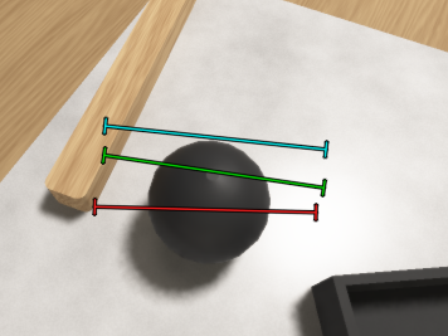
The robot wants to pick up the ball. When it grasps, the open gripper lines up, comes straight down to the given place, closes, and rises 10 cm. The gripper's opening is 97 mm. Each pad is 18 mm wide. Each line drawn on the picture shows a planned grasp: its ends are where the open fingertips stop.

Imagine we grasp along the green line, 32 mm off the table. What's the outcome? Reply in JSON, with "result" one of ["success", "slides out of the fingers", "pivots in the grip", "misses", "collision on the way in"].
{"result": "success"}
